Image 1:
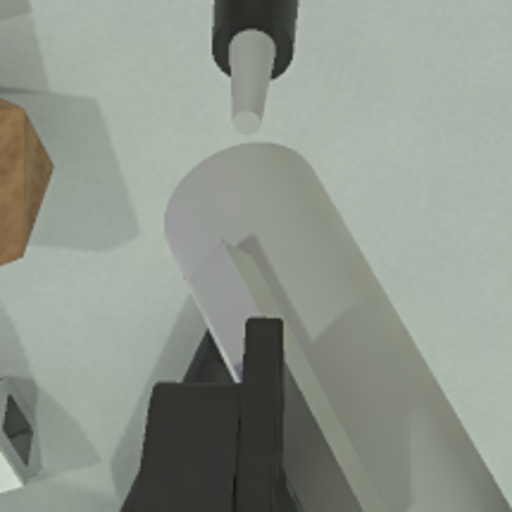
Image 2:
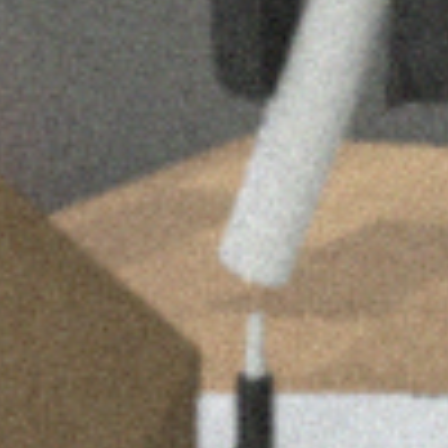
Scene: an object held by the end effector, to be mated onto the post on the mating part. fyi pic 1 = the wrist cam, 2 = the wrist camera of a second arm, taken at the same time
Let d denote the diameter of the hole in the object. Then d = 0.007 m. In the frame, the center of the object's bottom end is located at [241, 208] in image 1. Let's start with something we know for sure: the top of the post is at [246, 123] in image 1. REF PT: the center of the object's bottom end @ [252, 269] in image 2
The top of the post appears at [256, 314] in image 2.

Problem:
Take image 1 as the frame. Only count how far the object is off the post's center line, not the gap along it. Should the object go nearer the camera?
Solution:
Yes
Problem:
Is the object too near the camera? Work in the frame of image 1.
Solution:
No
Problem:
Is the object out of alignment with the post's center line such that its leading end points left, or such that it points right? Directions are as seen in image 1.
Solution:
Left
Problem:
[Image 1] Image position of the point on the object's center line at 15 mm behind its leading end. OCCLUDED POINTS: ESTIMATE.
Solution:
[318, 351]
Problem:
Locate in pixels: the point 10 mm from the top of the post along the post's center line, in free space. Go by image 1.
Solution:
[239, 215]
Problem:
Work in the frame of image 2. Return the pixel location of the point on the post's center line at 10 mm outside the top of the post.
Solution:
[257, 242]
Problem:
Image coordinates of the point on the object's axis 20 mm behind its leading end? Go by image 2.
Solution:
[303, 131]
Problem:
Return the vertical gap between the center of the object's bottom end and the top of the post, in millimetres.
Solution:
7
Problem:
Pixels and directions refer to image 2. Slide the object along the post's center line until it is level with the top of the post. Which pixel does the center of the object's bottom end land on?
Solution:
[252, 317]
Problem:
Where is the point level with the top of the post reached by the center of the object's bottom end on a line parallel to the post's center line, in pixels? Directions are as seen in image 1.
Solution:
[246, 146]
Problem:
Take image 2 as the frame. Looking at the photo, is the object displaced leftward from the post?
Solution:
Yes
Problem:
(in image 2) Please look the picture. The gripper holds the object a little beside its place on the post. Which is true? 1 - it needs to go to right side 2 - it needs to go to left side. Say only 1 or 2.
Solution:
1
